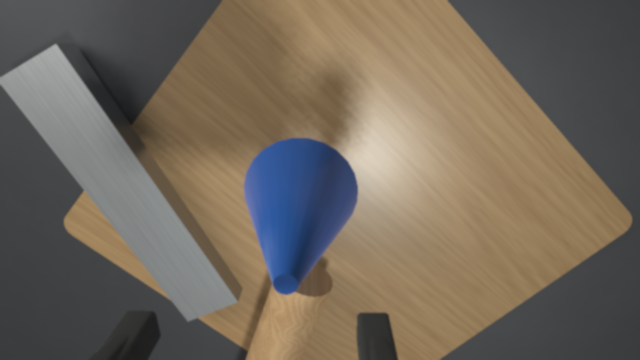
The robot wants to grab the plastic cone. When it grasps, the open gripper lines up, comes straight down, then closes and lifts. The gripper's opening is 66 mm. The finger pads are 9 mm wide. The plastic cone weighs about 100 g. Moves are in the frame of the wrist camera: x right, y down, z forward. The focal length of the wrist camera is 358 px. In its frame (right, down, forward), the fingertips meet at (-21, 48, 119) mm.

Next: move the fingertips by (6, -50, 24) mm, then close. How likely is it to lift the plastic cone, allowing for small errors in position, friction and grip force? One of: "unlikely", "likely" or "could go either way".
unlikely
